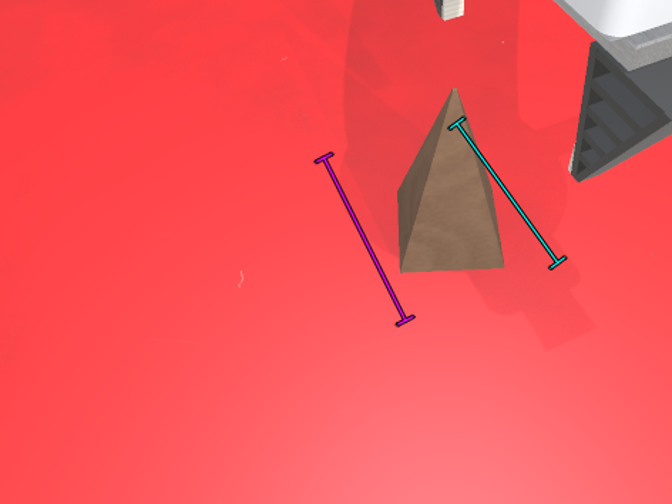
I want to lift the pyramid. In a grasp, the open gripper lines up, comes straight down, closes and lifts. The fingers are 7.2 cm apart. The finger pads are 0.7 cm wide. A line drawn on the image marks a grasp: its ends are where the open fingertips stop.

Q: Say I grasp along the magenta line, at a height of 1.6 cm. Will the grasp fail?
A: Yes.
